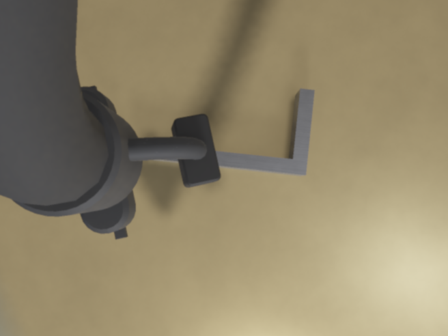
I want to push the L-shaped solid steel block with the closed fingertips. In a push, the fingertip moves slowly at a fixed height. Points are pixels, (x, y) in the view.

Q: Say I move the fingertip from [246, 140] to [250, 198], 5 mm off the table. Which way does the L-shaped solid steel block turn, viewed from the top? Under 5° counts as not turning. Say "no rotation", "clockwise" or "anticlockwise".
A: no rotation
